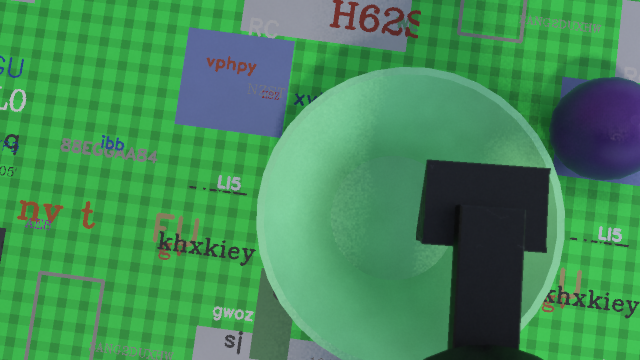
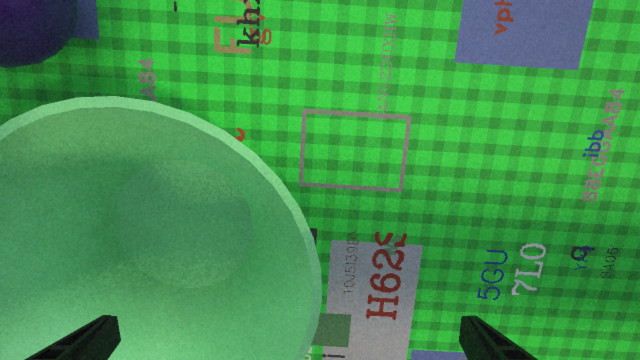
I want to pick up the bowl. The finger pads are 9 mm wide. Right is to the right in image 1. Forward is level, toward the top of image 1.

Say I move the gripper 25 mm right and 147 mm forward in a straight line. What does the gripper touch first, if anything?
Nothing
